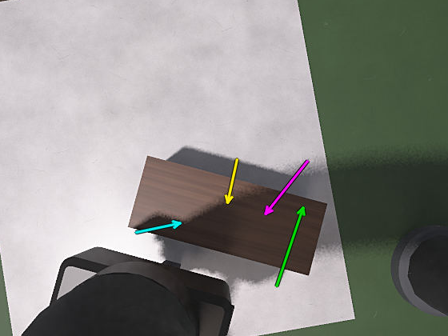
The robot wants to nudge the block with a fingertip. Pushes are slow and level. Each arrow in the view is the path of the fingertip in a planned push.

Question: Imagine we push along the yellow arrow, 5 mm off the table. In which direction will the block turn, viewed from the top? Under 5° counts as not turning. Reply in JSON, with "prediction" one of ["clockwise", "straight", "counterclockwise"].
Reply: {"prediction": "straight"}
